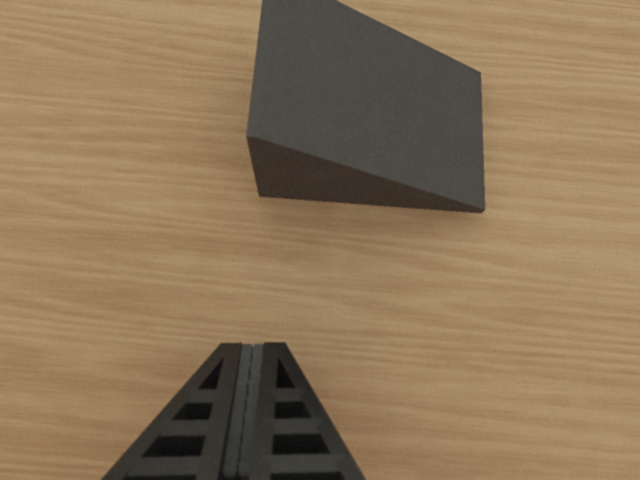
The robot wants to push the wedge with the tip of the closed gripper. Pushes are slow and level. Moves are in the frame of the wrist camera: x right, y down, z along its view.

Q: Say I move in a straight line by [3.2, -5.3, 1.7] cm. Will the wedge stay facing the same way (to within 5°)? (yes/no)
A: no

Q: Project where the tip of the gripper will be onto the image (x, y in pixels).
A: [386, 148]

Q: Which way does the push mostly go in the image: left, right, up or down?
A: up

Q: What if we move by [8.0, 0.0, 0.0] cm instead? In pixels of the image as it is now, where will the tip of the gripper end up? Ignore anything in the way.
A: [605, 369]
